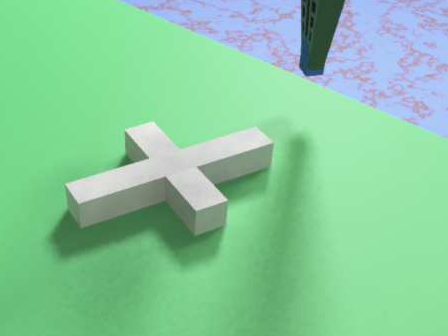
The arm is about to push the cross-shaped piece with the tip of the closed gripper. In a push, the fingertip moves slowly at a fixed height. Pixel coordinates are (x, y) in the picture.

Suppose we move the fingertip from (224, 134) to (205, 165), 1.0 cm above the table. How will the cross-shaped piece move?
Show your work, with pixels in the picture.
In the picture, it goes mostly down.
The center of mass is at (172, 174).
The push's line passes right of the center of mass.
Pushing down, right of the center of mass, turns it clockwise.
Answer: It slides, and turns clockwise by about 20° (seen from above).
